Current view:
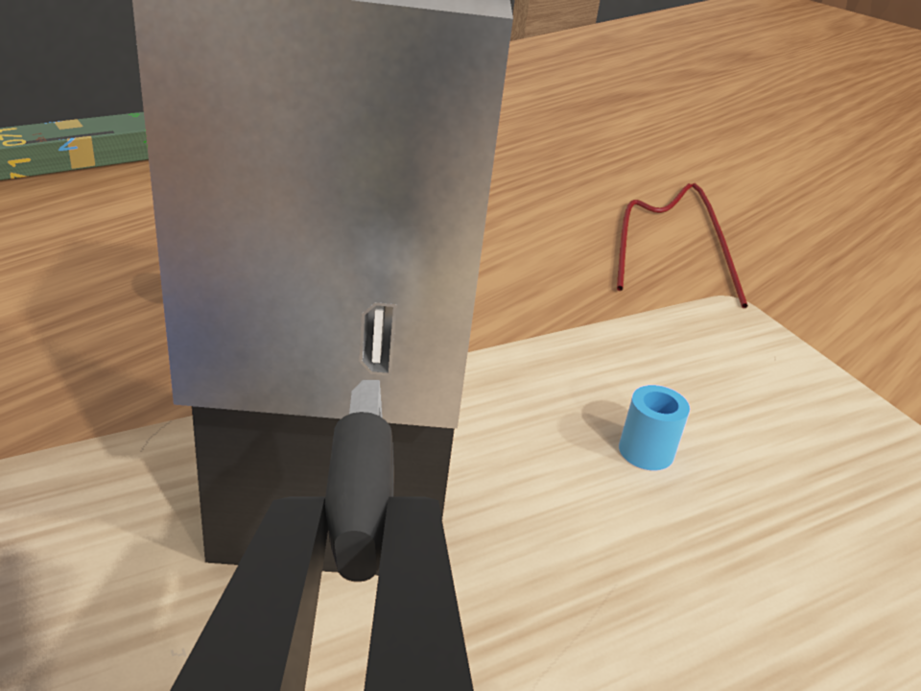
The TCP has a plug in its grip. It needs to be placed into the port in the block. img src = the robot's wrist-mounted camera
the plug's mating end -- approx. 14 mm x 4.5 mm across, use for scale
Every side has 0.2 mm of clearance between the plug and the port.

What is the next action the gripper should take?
Swing the plug's back end 2° left, pivoting on its leading end. Twist it 6° clockwise, as seen from its back end. Move the plug 1.8 mm to the near side. Then guide it straight in.
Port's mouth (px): (377, 339)
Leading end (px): (368, 413)
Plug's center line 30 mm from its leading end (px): (356, 556)
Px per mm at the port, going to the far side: 4.6
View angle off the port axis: 35°
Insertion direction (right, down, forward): [0.00, -0.57, 0.82]
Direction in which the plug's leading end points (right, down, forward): [-0.04, -0.57, 0.82]
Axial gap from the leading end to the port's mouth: 18.7 mm
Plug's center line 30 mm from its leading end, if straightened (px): (347, 555)
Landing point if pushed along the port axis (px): (377, 347)
